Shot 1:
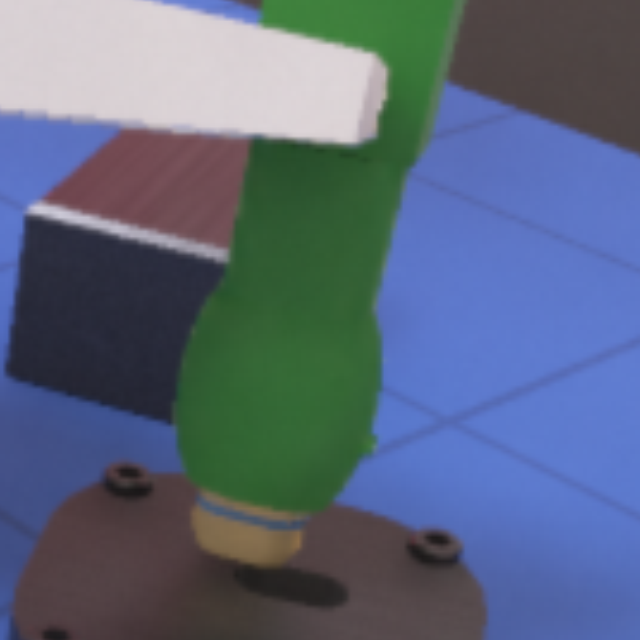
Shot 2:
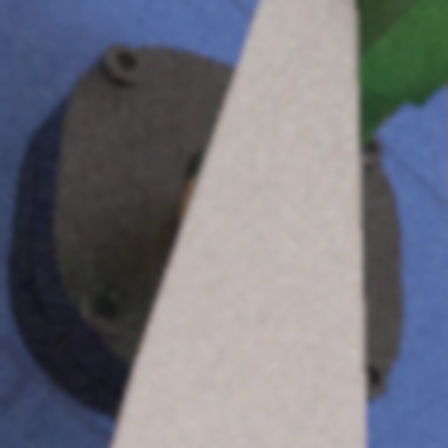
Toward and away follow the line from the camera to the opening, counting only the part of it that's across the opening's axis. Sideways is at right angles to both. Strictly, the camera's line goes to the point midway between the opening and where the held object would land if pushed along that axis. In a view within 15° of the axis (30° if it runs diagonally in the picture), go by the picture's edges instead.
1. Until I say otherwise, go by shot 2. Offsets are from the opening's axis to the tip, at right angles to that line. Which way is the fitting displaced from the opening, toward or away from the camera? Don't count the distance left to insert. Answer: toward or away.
toward
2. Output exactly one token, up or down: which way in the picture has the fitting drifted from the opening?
down
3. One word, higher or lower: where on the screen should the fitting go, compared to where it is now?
higher
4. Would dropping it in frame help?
No
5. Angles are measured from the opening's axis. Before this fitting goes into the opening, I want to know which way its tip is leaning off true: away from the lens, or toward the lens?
Away from the lens
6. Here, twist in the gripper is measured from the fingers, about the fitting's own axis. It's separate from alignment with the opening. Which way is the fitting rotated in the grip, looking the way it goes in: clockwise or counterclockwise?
clockwise
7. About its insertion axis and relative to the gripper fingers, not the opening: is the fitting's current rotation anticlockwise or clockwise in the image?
clockwise
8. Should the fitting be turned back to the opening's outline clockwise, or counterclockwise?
counterclockwise
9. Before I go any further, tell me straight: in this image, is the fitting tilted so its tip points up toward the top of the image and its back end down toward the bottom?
No
